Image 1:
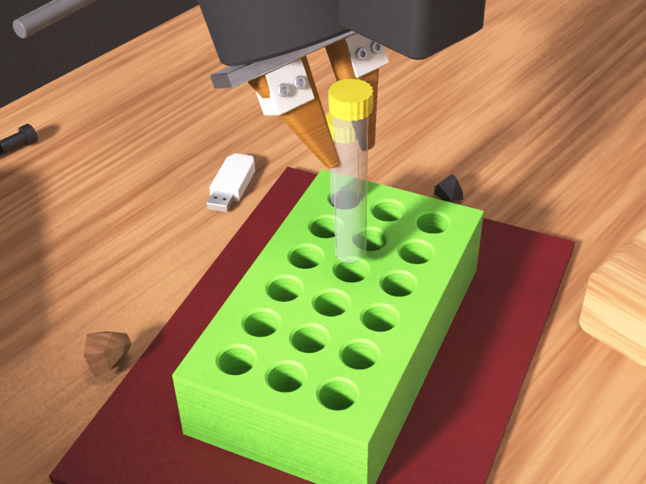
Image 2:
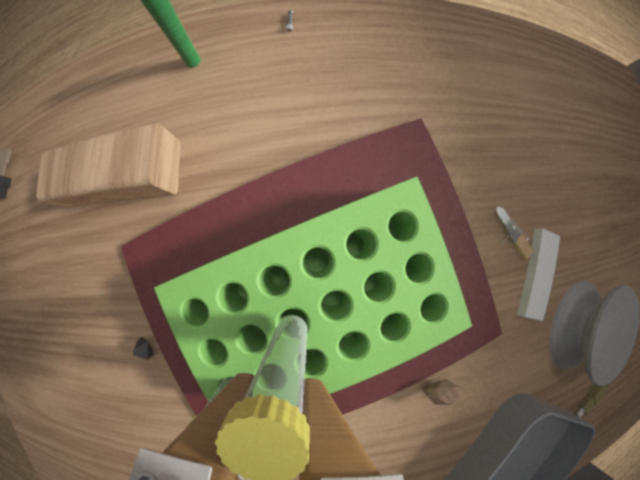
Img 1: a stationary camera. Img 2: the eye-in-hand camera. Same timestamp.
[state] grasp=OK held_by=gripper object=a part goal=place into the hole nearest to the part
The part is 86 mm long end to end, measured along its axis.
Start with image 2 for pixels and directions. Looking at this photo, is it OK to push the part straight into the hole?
Yes. It's lined up and straight, so guide it straight in.
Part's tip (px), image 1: (350,254)
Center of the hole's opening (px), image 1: (351,269)
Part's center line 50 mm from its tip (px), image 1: (350,165)
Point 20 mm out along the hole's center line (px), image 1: (351,236)
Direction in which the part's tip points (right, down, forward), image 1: [0.02, 0.75, 0.67]
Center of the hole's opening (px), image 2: (292,323)
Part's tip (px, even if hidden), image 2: (292,329)
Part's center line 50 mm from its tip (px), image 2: (280,375)
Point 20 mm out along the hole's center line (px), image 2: (289,335)
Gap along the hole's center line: 9.4 mm
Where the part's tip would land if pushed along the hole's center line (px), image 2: (293,324)
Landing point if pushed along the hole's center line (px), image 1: (350,269)
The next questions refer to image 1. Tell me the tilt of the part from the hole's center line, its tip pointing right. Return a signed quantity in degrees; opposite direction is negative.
0
